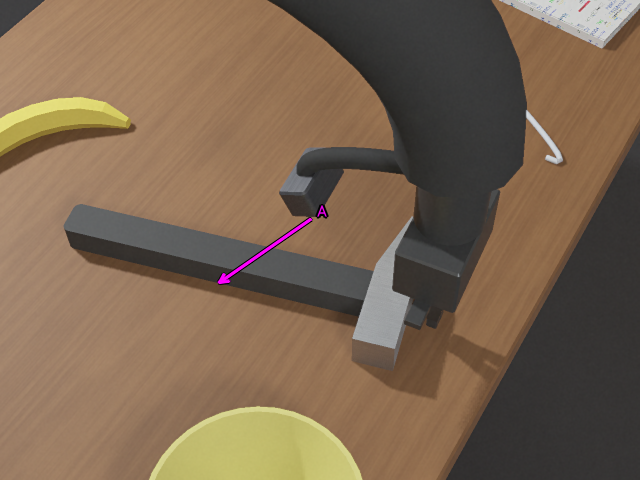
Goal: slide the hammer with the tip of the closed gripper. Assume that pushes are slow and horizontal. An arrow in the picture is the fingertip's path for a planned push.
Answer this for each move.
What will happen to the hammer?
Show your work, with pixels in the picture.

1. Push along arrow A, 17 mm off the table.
Center of mass: (367, 295)
Path: (310, 219) to (219, 282)
Looking along the push, its line passes 84 mm right of the center of mass.
Pushing on the right turns it counterclockwise.
Answer: It slides, and turns counterclockwise by about 20° (seen from above).
